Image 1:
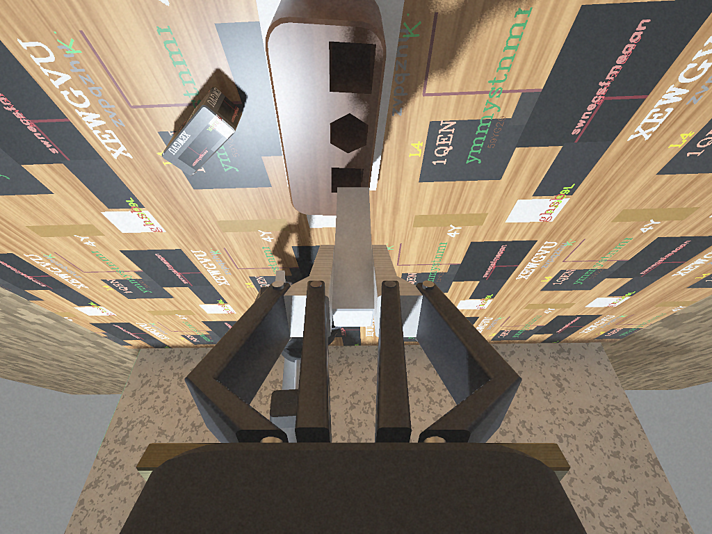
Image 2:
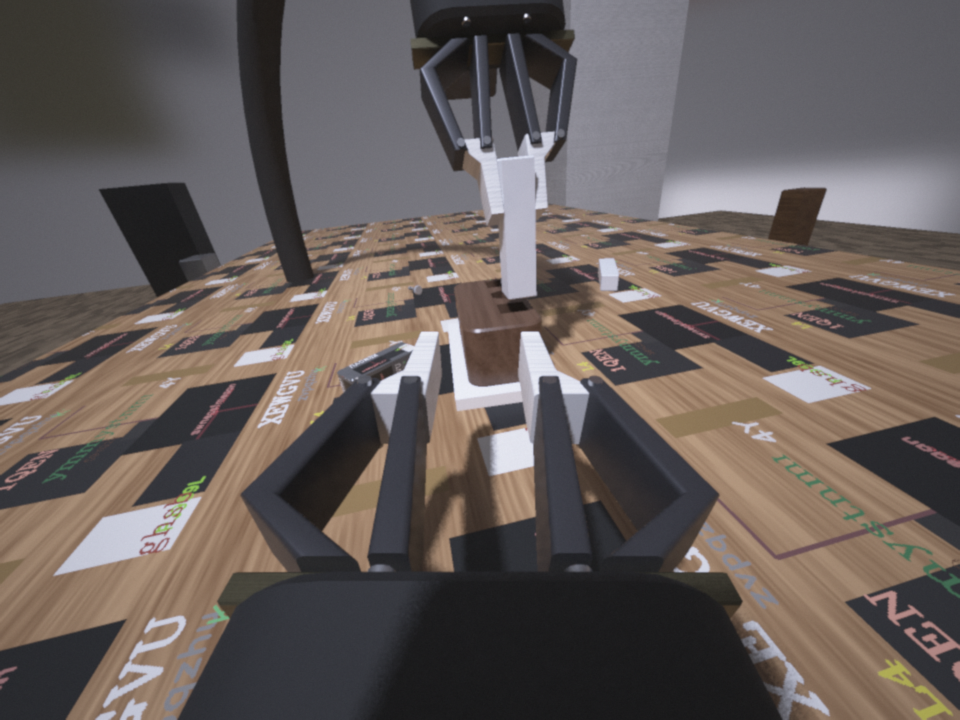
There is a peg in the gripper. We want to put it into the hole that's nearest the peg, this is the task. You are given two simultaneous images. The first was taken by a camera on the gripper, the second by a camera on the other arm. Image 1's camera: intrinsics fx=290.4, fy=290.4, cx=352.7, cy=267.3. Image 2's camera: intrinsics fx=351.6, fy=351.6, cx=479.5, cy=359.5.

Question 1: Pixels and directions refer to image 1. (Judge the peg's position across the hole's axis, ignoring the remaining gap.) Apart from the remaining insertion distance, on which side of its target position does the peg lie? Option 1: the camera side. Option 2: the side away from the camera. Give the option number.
2
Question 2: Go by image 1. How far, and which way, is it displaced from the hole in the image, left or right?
4.1 mm right
